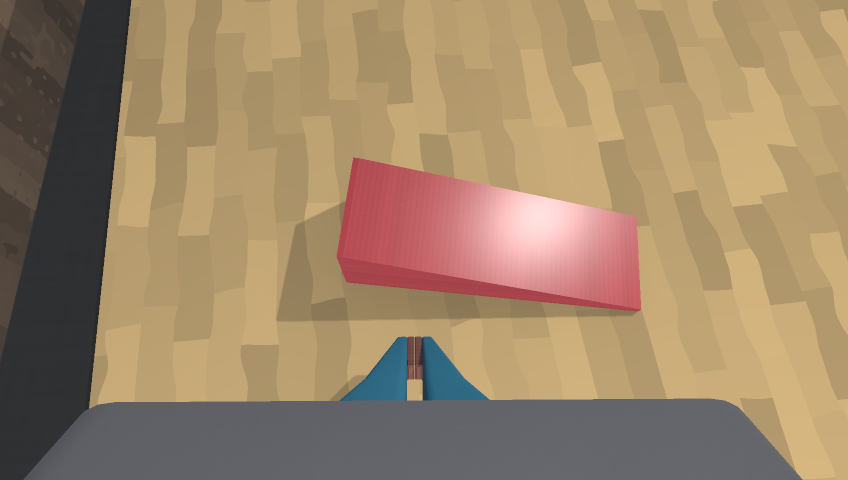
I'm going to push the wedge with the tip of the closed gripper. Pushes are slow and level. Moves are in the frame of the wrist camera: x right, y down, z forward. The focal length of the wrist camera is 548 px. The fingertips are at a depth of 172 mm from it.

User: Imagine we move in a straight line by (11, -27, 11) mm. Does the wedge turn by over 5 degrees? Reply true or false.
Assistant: false

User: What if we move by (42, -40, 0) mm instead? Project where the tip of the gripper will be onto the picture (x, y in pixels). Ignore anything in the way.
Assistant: (549, 214)

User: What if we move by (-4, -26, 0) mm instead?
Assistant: (402, 260)
